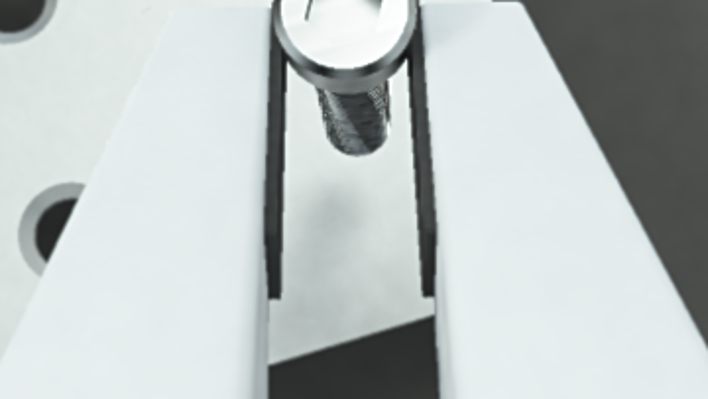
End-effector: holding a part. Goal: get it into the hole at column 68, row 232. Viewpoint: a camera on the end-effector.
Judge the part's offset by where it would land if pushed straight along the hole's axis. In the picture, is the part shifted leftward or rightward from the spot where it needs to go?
It's shifted rightward.
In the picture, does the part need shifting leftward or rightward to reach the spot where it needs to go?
It needs shifting leftward.
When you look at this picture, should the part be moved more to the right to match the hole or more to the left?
left
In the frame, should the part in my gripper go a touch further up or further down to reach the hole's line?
down
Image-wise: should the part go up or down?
Down
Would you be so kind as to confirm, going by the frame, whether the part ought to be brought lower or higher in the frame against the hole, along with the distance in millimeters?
Lower, 7.1 mm
